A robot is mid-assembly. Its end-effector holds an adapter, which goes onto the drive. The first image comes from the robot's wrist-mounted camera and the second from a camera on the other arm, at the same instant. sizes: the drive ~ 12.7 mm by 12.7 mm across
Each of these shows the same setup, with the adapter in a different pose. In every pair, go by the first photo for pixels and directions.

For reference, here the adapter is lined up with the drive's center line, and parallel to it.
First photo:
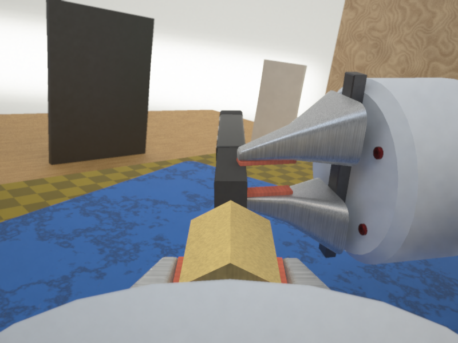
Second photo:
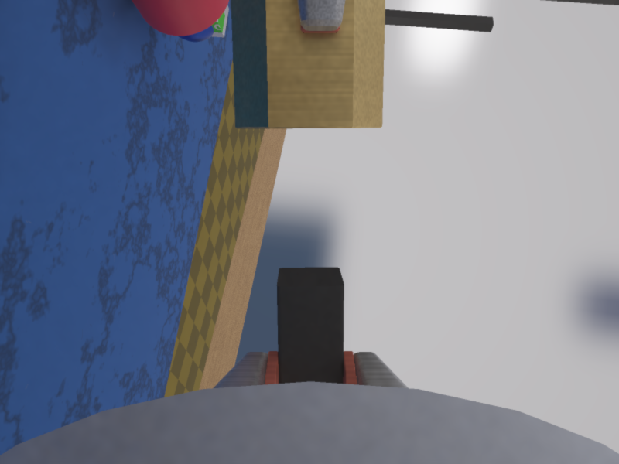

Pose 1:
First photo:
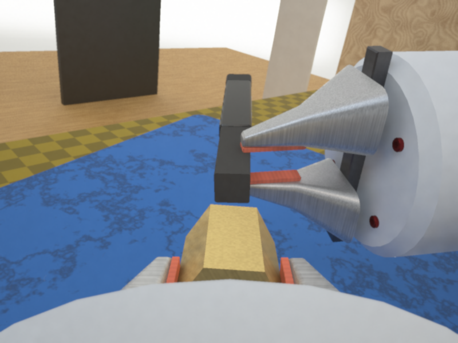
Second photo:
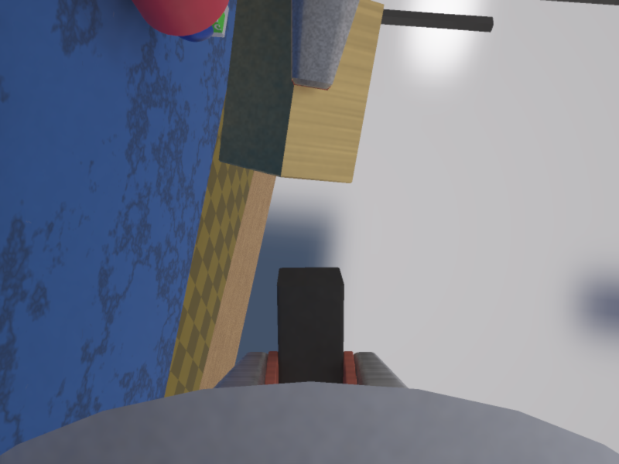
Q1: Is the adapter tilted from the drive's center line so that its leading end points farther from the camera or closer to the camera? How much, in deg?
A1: 9 deg farther

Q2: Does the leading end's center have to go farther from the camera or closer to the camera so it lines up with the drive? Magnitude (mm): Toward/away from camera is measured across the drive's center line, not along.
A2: 4 mm closer

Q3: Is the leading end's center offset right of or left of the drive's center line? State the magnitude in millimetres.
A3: 1 mm right
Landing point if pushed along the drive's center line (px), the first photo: (232, 197)
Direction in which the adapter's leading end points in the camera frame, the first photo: [0.00, -0.40, 0.92]

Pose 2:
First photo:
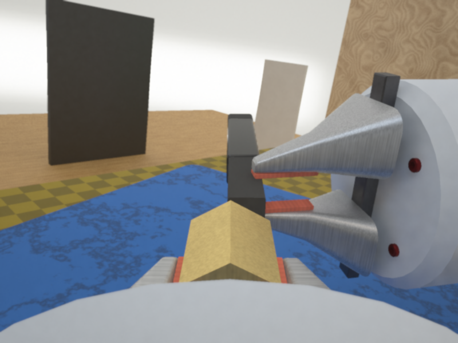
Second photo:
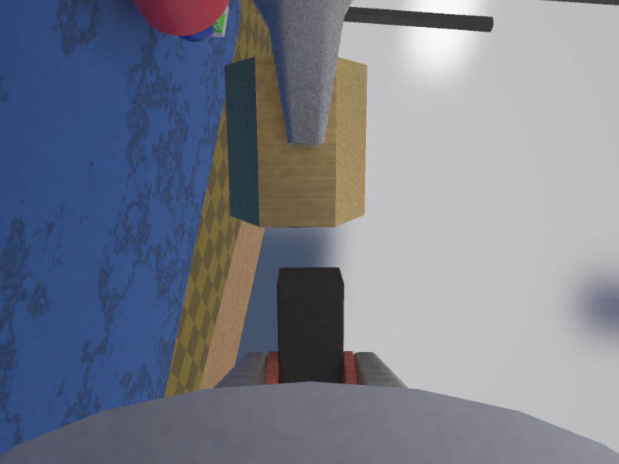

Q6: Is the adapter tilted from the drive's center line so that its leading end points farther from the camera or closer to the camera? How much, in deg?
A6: 0 deg

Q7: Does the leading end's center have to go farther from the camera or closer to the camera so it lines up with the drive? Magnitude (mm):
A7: 2 mm closer

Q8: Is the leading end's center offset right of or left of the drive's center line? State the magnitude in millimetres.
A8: 5 mm left
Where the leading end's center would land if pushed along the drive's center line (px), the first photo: (230, 220)
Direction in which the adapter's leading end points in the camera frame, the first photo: [0.00, -0.40, 0.92]

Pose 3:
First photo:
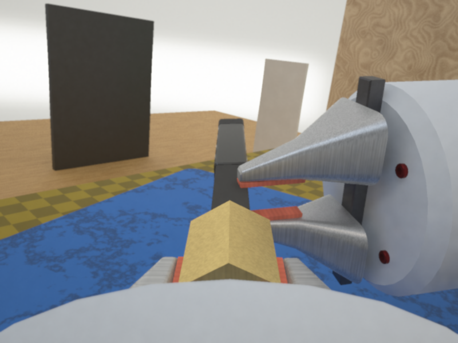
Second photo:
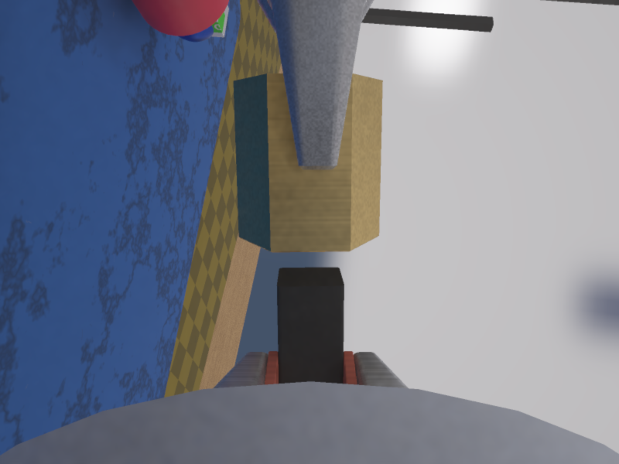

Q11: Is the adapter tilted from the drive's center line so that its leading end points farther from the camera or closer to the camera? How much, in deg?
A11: 0 deg

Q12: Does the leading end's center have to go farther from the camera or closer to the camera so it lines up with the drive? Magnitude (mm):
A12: 0 mm

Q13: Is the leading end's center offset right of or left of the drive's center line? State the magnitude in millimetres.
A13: 0 mm
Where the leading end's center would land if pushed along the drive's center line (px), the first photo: (230, 225)
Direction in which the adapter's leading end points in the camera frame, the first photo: [0.01, -0.40, 0.92]
